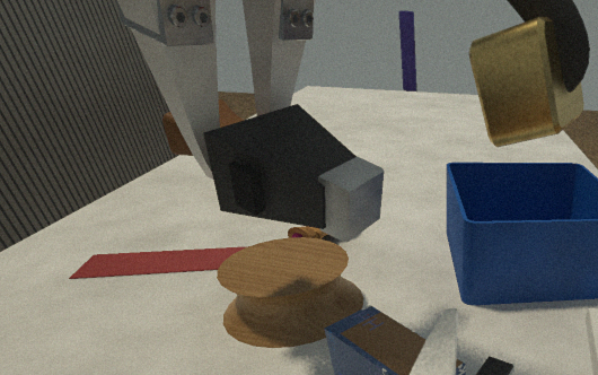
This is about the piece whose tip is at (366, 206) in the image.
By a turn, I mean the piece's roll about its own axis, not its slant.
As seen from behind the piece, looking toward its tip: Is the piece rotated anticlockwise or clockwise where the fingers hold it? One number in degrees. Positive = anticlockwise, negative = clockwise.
-4
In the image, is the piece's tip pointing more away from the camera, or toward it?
Toward
